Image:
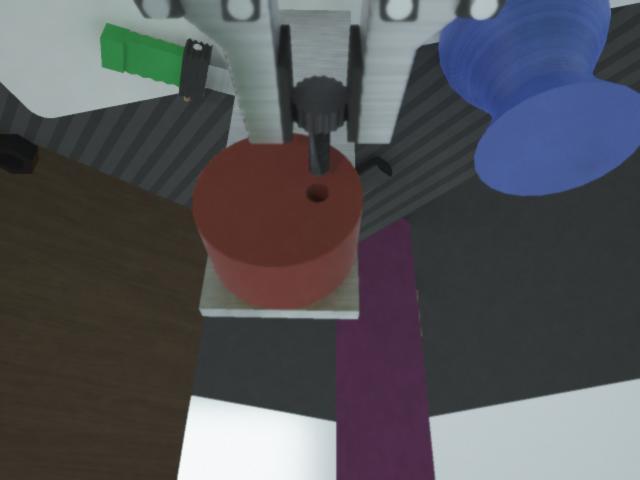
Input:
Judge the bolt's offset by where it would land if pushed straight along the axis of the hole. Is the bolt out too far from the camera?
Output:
Yes

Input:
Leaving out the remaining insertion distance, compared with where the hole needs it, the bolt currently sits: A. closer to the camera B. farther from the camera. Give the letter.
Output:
B
